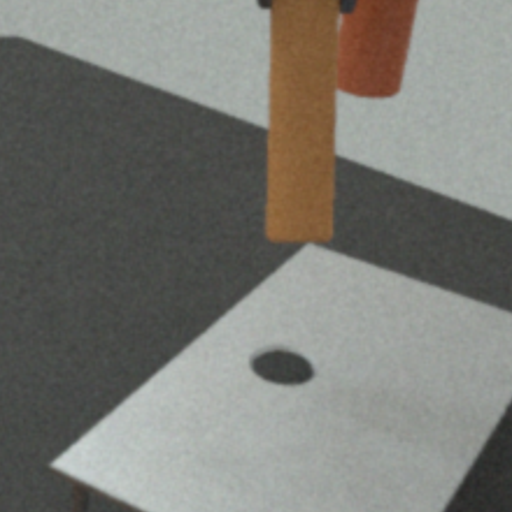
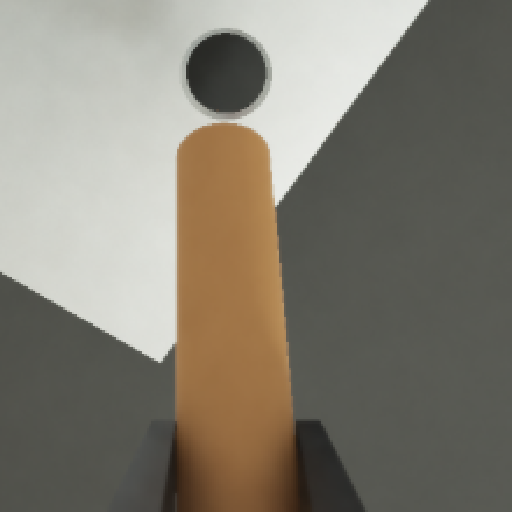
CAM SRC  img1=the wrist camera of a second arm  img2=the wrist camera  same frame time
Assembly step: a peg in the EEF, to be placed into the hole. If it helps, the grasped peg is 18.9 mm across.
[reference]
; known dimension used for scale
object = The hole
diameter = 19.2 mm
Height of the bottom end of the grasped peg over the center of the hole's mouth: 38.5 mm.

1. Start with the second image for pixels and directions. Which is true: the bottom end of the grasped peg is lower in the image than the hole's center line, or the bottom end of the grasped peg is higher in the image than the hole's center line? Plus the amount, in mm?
lower, 7.0 mm

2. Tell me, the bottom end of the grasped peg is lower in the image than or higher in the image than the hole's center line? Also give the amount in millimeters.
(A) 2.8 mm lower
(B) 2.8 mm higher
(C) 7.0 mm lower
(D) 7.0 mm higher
C

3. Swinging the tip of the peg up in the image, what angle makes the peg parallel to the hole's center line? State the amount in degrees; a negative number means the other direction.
-27

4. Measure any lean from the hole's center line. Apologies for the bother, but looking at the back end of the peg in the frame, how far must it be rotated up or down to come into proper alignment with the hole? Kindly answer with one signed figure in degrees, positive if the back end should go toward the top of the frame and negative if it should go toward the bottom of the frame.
+27°

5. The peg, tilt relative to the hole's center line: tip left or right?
left

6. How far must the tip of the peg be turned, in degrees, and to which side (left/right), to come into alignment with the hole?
2 degrees, right
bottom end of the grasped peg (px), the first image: x=299, y=241
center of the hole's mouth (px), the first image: x=283, y=364
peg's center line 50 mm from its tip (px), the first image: x=303, y=58
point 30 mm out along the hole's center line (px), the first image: x=297, y=279
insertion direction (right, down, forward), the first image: [-0.08, 0.76, 0.64]
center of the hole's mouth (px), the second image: x=226, y=75
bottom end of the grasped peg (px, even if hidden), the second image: x=223, y=152
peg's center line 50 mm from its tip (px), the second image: x=232, y=364
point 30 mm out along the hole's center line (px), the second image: x=224, y=107
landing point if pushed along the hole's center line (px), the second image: x=224, y=104
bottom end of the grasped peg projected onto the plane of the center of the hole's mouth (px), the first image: x=282, y=351
